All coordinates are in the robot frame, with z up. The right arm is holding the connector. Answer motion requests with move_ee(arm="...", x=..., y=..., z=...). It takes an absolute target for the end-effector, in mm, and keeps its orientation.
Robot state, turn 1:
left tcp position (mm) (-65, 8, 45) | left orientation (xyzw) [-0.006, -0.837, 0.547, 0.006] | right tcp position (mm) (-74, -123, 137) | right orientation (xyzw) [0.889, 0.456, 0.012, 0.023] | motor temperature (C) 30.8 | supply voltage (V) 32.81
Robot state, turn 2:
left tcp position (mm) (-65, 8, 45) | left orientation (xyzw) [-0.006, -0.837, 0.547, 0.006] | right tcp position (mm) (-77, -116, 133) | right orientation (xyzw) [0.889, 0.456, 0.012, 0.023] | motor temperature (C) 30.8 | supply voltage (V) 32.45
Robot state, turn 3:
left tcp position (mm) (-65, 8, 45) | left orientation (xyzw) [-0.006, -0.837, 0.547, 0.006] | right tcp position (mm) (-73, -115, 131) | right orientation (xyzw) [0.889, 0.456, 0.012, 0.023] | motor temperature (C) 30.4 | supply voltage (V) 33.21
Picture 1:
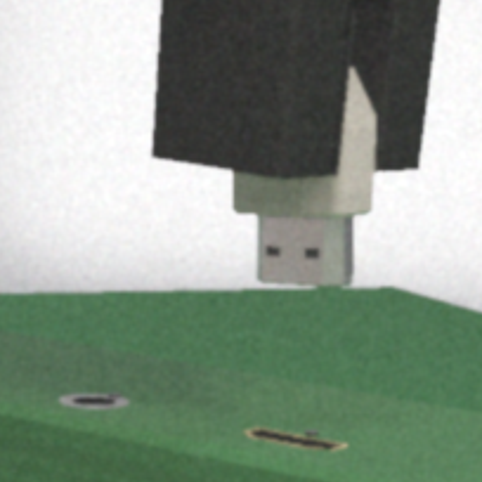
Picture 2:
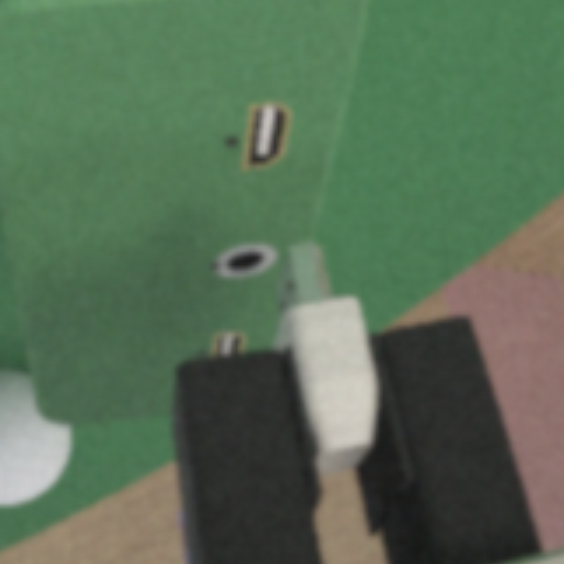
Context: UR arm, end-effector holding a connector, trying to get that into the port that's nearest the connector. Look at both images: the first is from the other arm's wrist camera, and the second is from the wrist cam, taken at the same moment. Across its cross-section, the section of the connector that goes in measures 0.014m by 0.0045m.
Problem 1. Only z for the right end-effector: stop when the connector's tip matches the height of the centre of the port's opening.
move_ee(arm="right", x=-73, y=-115, z=109)
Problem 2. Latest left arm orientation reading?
[-0.006, -0.837, 0.547, 0.006]
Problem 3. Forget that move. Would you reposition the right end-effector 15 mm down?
move_ee(arm="right", x=-73, y=-115, z=116)
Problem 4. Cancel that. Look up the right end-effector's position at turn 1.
(-74, -123, 137)
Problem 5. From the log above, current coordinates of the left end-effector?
(-65, 8, 45)
